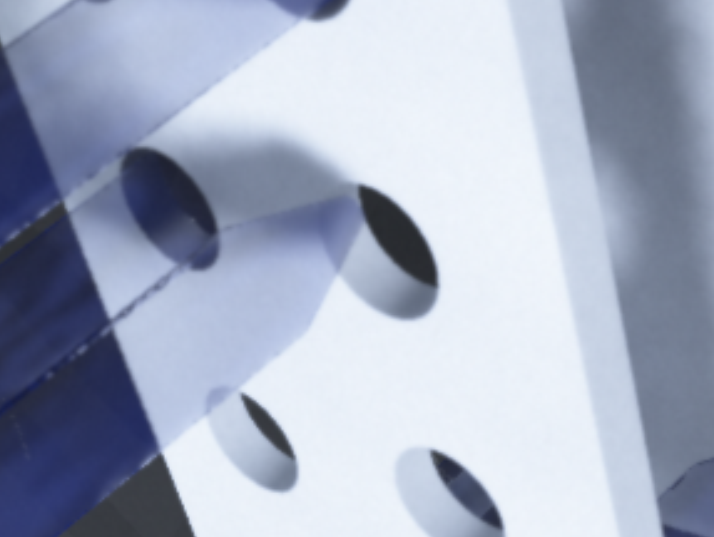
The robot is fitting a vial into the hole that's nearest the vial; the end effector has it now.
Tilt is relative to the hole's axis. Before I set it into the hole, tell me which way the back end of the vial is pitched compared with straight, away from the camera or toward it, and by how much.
Away from the camera by 12.0°

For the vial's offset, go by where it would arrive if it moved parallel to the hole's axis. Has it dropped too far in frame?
No

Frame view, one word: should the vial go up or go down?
down

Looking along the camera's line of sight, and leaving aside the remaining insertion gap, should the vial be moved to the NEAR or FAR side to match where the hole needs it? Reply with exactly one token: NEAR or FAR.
FAR
